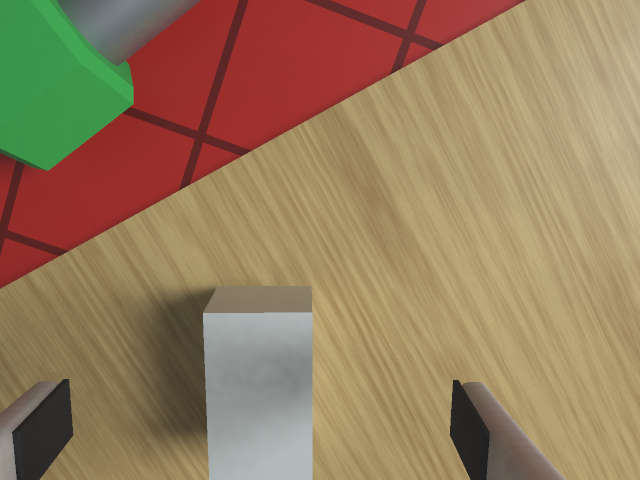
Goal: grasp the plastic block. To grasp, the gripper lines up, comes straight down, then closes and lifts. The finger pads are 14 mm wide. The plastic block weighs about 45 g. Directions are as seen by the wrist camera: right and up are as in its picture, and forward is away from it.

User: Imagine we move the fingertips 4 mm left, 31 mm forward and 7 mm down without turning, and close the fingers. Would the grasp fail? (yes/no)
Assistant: yes
